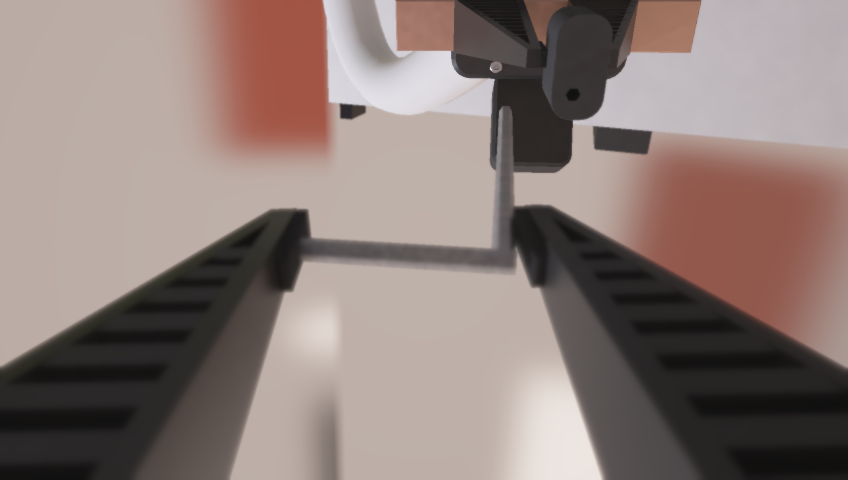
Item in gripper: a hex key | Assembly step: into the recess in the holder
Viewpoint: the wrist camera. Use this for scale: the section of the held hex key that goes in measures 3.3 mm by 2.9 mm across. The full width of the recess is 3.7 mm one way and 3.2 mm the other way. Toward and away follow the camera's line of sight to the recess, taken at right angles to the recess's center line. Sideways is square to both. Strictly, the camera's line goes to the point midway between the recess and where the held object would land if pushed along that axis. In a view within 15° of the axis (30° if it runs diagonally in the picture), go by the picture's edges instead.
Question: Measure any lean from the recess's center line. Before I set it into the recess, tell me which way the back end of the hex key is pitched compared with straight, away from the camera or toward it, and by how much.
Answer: Toward the camera by 2°

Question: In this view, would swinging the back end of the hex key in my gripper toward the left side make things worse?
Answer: Yes

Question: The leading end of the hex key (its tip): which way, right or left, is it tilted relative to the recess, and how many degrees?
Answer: Right, 3°

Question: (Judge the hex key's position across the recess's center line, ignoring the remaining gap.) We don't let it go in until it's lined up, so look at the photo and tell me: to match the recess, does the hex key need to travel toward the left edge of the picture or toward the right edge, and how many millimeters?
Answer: Toward the right edge, 16.9 mm

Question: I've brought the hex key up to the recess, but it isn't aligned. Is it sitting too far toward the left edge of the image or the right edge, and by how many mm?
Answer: The left edge, 16.9 mm

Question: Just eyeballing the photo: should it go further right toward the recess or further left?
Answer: It should go further right.
